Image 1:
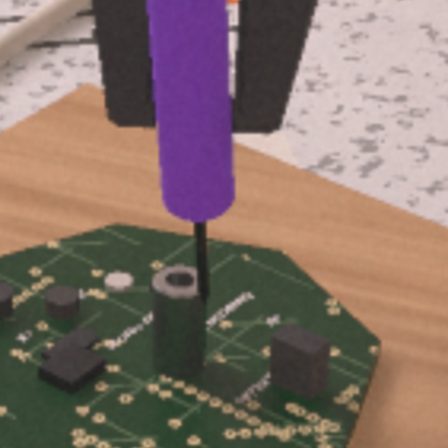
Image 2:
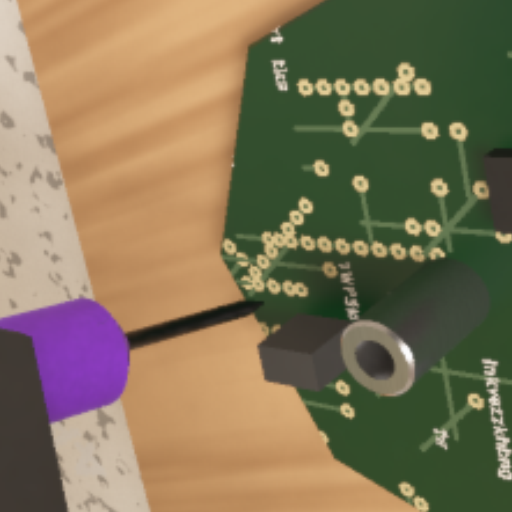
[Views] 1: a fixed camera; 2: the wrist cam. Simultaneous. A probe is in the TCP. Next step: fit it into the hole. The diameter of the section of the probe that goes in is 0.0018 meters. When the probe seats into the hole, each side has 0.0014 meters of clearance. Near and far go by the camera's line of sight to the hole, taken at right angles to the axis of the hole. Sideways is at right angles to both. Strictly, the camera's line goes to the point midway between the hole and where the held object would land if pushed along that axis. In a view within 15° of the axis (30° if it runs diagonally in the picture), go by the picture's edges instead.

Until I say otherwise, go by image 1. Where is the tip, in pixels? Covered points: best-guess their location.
(204, 304)
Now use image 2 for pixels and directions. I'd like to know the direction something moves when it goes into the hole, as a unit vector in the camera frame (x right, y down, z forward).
[0.70, -0.39, 0.60]
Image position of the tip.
(263, 302)
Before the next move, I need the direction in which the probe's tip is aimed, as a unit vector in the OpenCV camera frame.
[0.80, -0.15, 0.57]
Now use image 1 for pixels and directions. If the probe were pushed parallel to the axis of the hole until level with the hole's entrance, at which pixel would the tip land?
(203, 322)
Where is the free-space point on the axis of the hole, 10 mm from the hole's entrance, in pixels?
(181, 225)
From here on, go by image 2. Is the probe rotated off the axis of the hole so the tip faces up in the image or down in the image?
Down
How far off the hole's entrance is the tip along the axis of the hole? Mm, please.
3.5 mm
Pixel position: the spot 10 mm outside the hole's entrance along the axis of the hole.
(320, 407)
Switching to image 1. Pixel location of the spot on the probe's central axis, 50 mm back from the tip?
(190, 57)
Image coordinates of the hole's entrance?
(180, 279)
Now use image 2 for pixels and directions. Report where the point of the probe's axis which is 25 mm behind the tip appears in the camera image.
(79, 355)
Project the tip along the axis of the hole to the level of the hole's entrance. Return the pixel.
(282, 288)
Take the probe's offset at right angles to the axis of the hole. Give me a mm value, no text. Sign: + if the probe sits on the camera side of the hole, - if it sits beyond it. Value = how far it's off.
-3.6
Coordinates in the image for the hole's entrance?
(374, 360)
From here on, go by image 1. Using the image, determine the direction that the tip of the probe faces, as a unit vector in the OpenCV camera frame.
[0.06, 0.70, 0.71]
